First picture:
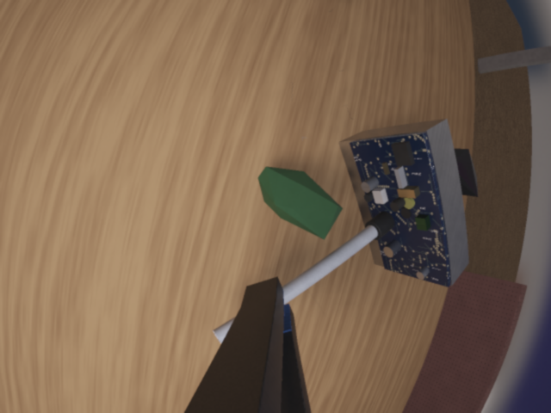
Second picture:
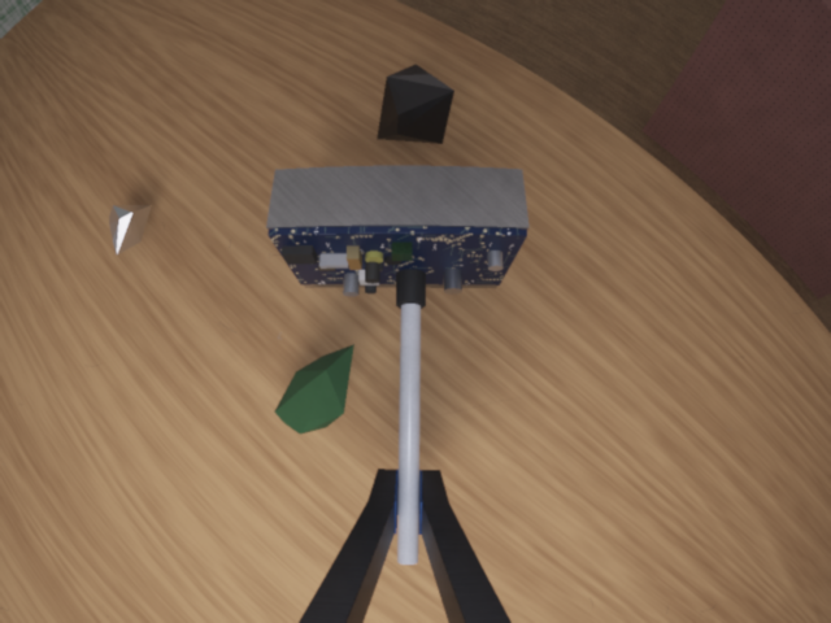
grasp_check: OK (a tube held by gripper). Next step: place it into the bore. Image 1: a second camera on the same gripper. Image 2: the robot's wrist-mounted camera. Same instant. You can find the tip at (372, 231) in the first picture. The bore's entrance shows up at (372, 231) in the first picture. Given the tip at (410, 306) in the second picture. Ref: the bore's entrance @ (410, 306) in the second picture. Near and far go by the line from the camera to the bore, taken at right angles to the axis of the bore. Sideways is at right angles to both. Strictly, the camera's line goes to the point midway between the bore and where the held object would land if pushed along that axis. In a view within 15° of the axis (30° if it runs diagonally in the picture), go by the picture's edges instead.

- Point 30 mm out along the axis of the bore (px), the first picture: (334, 259)
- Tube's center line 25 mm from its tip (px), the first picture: (341, 254)
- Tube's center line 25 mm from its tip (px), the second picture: (410, 370)
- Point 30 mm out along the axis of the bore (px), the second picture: (410, 382)
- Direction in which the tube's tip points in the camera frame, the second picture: [0.01, -0.97, 0.26]
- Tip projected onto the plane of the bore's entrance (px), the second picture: (410, 306)
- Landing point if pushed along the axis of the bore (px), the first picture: (372, 231)
